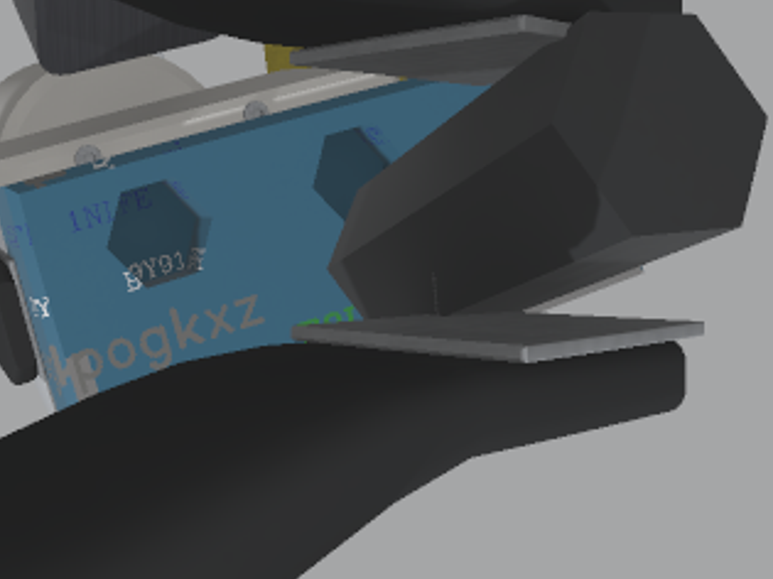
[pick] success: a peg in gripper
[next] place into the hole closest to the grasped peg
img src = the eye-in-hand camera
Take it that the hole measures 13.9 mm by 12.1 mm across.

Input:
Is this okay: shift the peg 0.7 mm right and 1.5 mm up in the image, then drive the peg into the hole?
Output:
Not yet. Swing the peg's back end 4° right and 13° down in the image, pivoting on its leading end. Turn it 12° counterclockwise, as seen from its back end. Then make that move, and push it straight in.
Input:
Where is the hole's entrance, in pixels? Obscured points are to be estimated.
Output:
(160, 232)
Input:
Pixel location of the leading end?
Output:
(410, 261)
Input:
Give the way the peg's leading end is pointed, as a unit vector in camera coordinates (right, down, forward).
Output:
[-0.43, 0.24, 0.87]
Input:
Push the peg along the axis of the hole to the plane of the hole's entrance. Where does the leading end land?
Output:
(154, 245)
